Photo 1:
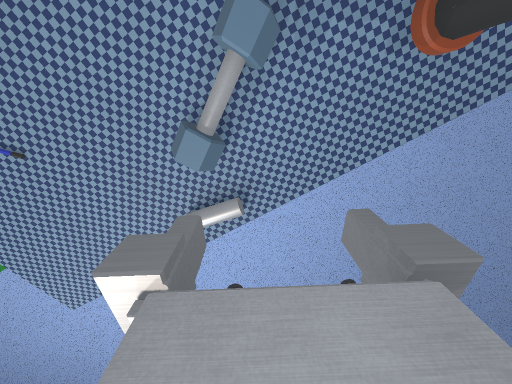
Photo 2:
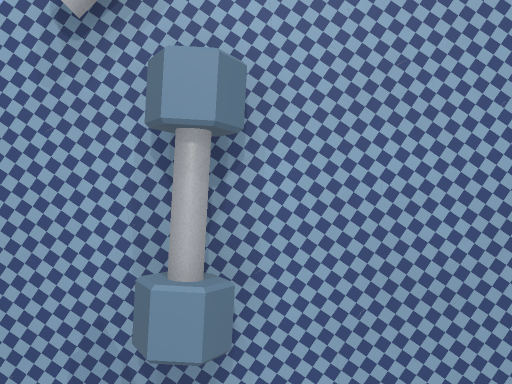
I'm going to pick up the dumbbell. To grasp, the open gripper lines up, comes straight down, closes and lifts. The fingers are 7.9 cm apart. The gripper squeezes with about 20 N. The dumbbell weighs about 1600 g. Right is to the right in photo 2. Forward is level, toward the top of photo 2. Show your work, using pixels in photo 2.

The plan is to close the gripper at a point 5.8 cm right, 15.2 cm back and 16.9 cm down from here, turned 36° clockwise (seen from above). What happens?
Open fingertips: (88, 361) and (210, 379)
Their height above the table: 4.4 cm
Way in: clear.
The fingers overlap it by 1.3 cm from their tips.
They only catch its edge, so the first finger pushes it aside.
Answer: A finger catches its edge, and pushes it aside.
